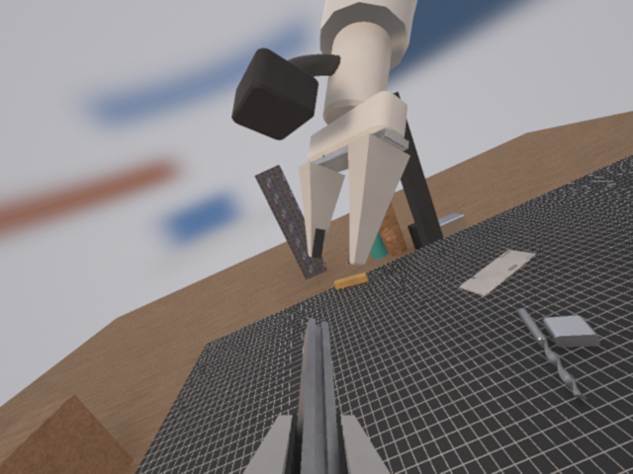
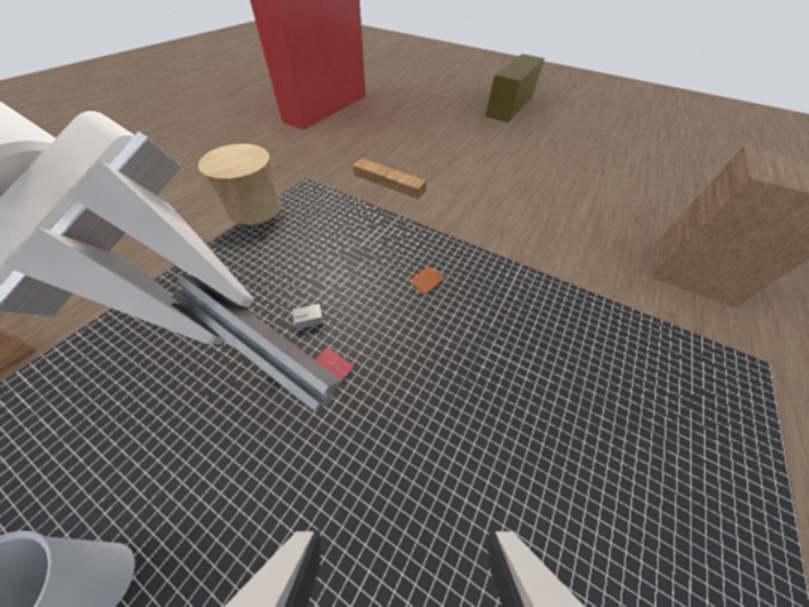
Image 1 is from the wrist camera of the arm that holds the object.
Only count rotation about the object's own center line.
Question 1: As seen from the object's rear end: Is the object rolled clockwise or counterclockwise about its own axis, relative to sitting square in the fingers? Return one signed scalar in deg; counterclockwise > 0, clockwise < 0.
-15
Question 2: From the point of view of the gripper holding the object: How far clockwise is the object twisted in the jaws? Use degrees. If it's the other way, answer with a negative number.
15
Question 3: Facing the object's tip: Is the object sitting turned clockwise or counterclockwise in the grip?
Counterclockwise
